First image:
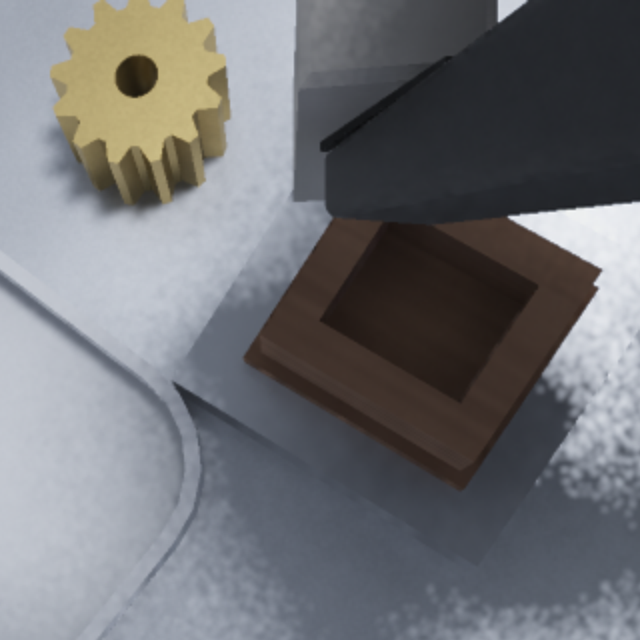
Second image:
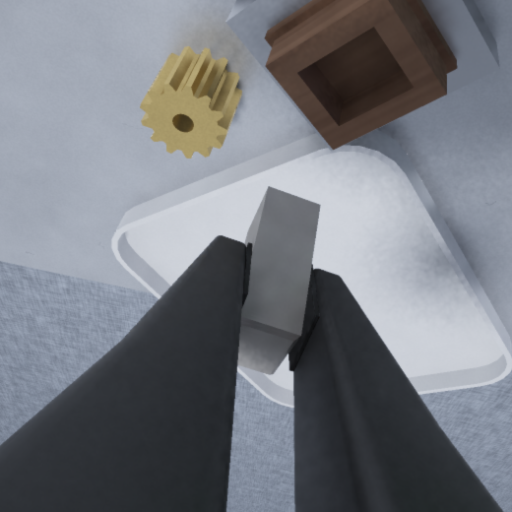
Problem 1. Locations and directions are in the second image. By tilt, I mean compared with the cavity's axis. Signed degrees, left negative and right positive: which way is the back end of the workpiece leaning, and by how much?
+2°
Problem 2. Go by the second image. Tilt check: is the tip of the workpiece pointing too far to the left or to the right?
left
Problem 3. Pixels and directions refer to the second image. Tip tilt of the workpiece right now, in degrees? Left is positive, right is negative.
+2°
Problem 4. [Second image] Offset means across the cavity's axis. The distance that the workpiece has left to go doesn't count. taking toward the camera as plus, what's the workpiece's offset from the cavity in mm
-9.3 mm
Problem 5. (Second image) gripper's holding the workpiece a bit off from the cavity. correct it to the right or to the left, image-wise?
to the right
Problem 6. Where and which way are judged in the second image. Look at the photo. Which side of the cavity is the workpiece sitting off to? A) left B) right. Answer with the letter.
A
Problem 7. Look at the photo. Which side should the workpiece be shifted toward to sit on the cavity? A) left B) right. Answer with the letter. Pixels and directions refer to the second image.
B
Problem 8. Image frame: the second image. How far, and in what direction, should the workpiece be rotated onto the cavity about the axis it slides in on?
33 degrees clockwise
